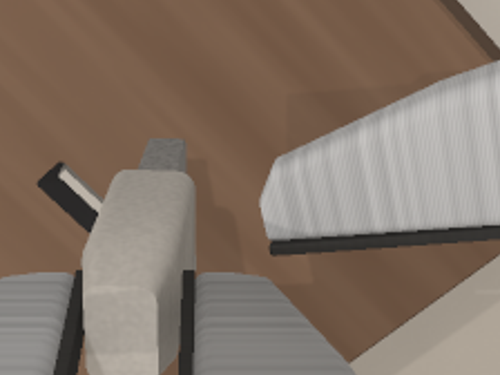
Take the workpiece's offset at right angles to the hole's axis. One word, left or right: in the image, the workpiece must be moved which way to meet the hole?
left
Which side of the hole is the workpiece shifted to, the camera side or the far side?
The camera side, 12.1 mm.
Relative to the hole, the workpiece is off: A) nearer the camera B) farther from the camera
A
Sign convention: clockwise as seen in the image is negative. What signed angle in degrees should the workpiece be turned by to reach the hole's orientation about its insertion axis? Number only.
44
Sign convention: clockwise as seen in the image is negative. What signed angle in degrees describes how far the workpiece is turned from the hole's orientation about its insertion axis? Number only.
-44
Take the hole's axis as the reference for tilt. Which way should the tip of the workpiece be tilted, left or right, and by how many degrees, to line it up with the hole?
Left, 2 degrees
